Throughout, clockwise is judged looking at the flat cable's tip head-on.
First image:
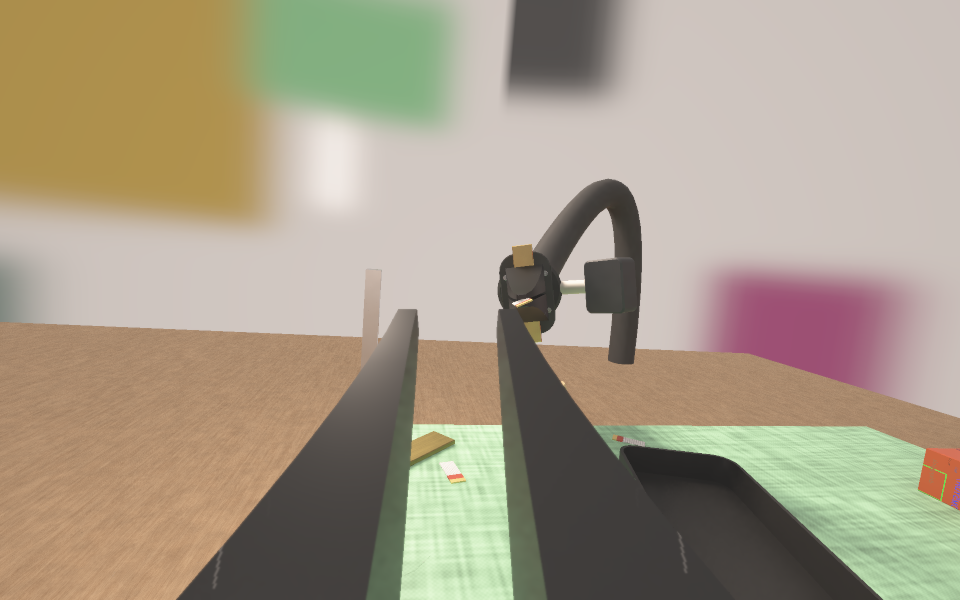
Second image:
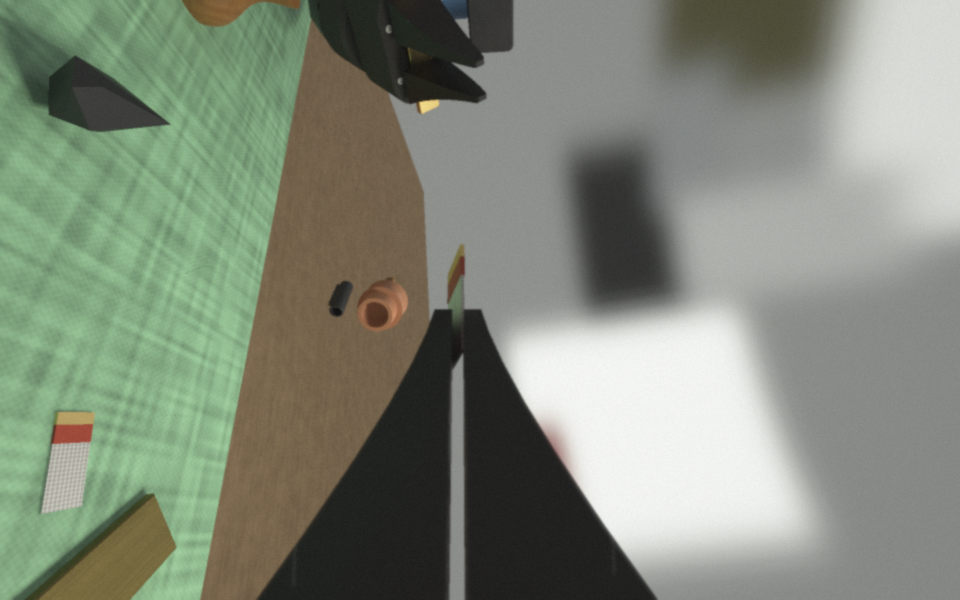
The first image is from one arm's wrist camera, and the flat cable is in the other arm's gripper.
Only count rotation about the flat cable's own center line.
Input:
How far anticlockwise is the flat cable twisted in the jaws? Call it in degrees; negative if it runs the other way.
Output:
16

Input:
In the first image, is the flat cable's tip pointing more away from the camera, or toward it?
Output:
Toward

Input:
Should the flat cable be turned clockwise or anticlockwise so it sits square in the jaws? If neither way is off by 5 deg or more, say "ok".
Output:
Clockwise
